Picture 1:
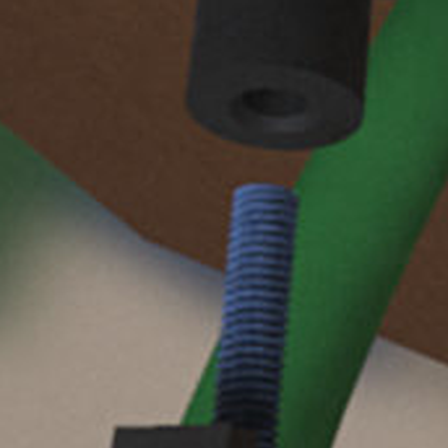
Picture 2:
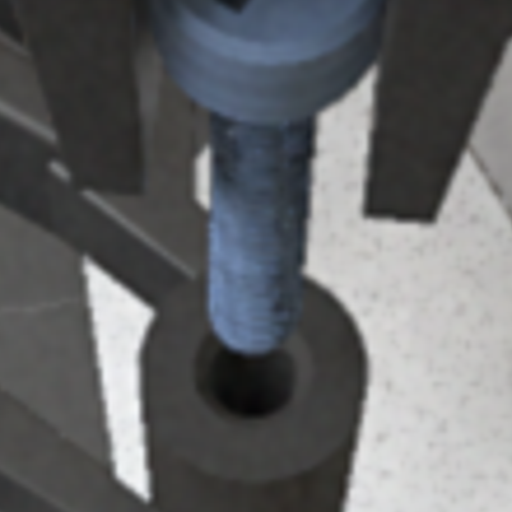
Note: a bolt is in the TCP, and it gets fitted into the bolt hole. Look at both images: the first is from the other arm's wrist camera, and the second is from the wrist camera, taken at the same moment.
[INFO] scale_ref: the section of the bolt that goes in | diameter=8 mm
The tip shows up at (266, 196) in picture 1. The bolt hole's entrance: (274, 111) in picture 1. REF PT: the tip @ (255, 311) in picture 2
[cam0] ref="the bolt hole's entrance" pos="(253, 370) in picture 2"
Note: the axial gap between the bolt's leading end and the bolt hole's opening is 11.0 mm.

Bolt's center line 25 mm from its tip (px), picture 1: (247, 404)
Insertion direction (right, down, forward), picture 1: [0.08, -0.97, 0.24]
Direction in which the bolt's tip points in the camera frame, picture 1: [0.08, -0.97, 0.24]
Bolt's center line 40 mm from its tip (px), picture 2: (268, 7)
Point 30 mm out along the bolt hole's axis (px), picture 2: (260, 189)
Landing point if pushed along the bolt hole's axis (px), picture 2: (253, 370)
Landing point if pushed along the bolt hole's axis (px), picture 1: (274, 111)

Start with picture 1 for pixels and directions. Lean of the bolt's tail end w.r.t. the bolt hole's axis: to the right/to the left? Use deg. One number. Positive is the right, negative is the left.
0
